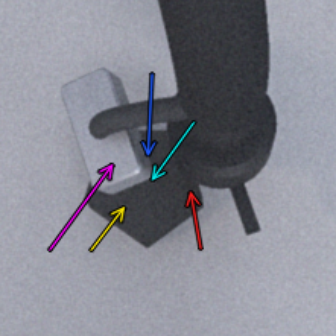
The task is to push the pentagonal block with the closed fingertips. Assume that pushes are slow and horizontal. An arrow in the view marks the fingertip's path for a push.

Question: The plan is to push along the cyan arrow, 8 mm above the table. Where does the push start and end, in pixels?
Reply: From (194, 122) to (152, 179)

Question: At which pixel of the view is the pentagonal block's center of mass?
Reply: (145, 184)

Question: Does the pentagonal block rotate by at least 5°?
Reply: No
